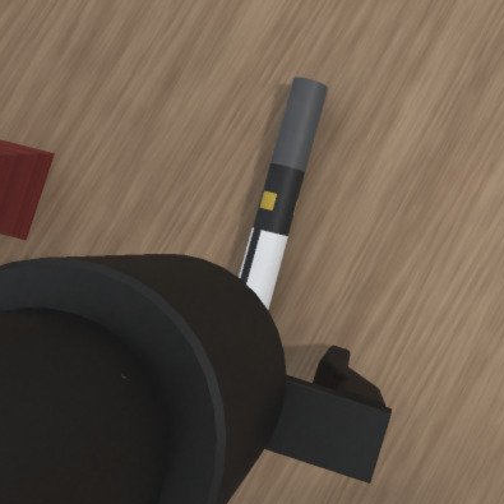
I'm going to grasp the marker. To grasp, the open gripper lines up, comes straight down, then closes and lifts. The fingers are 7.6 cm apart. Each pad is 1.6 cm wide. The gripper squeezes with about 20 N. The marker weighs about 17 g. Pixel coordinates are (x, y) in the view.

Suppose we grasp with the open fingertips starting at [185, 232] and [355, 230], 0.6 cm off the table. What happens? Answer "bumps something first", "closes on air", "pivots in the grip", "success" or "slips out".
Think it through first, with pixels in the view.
Way in: clear.
The fingers overlap it by 1.0 cm from their tips.
They meet a corner or a slope.
That's too steep for friction to hold.
Answer: slips out
